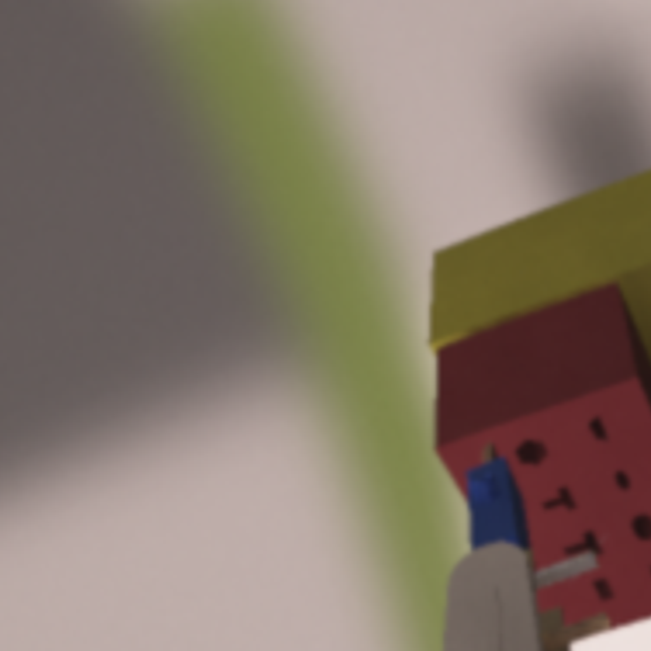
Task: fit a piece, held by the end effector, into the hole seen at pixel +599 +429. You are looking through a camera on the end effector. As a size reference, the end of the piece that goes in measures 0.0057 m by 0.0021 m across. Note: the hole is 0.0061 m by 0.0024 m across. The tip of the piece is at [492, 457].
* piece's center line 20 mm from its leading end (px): [497, 506]
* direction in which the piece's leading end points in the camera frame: [-0.01, -0.46, 0.89]
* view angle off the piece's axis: 23°
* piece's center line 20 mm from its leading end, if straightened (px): [494, 537]
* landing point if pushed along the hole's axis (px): [489, 371]
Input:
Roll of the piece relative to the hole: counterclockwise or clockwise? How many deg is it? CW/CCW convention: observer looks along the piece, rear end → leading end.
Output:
Unclear from this view: somewhere between 14° clockwise and 22° counterclockwise. A closer look or another angle would help.
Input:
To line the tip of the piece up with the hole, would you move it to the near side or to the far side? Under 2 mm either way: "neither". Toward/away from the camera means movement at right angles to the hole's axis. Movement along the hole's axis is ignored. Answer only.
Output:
far side
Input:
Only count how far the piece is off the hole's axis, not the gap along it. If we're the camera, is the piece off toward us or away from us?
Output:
toward us
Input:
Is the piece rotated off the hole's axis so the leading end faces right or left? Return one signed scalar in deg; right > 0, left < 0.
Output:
-3
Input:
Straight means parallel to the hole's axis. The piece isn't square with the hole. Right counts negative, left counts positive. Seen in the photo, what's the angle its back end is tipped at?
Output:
-3°
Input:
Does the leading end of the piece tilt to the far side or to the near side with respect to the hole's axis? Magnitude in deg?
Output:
16° to the far side
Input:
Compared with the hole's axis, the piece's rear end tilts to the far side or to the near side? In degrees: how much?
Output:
16° to the near side
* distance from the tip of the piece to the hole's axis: 25.7 mm
